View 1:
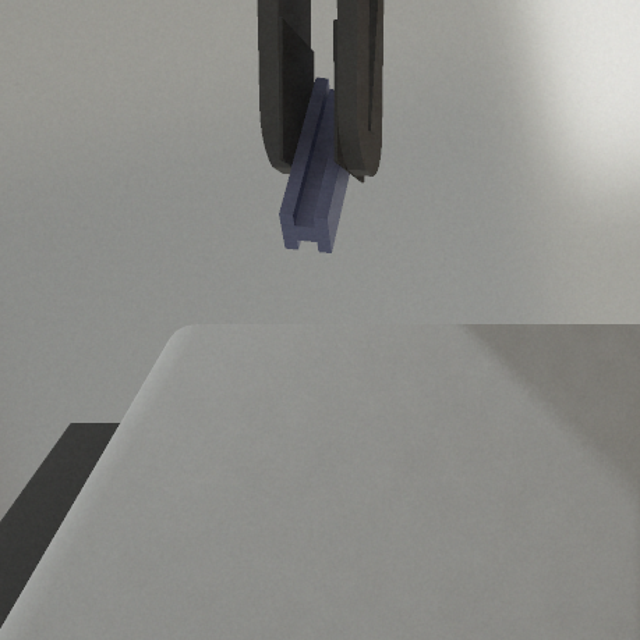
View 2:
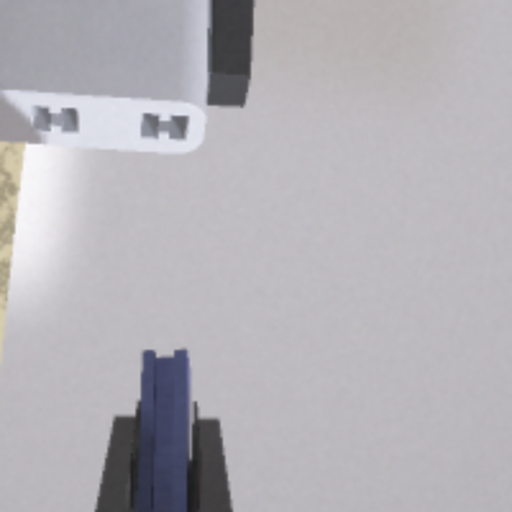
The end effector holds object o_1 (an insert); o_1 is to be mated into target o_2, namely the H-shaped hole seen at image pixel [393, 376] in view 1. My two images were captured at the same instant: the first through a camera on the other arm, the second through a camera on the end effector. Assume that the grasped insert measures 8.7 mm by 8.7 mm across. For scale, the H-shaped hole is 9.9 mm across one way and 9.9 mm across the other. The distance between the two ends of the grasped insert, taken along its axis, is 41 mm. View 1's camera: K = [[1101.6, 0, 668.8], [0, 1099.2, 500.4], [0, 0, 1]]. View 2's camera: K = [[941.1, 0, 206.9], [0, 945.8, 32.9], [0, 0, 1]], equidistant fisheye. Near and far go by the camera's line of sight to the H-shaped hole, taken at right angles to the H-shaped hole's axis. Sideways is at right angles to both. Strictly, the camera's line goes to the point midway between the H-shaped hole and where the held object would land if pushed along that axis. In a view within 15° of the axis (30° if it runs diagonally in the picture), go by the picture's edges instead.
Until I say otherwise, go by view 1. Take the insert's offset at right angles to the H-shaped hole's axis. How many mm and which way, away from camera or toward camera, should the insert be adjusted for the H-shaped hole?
17 mm toward the camera.

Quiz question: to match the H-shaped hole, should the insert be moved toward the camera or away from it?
Toward it

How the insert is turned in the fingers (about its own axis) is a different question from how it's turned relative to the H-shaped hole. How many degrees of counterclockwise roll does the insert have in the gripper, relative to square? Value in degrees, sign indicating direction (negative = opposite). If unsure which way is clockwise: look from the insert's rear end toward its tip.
7

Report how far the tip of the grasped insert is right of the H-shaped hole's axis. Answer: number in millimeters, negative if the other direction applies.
-21

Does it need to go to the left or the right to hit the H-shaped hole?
right

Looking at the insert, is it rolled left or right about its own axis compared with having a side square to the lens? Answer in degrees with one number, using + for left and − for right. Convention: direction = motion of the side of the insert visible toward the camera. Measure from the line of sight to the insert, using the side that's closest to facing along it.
16

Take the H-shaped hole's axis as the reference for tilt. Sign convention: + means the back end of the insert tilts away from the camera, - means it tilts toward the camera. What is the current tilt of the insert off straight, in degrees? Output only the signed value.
-12

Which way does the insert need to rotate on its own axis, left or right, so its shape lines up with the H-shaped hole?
left

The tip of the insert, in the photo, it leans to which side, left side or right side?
right

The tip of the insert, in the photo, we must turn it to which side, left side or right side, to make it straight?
left
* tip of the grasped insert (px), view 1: (305, 234)
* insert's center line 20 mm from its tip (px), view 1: (323, 163)
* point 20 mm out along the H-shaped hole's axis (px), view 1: (415, 304)
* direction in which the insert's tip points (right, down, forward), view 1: [0.01, 0.83, -0.55]
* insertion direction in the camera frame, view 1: [0.00, 0.68, -0.73]
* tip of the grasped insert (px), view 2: (167, 361)
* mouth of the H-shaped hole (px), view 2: (55, 120)
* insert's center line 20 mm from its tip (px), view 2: (165, 452)
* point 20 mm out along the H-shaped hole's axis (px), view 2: (44, 201)
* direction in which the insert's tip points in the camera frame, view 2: [-0.01, -0.61, 0.79]
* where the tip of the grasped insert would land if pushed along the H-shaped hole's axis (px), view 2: (175, 140)
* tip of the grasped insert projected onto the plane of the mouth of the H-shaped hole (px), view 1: (225, 400)
